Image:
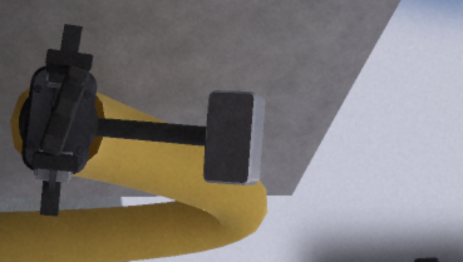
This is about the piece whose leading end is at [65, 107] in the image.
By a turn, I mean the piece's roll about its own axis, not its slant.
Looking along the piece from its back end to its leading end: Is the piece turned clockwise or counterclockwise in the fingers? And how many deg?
counterclockwise, 13 deg
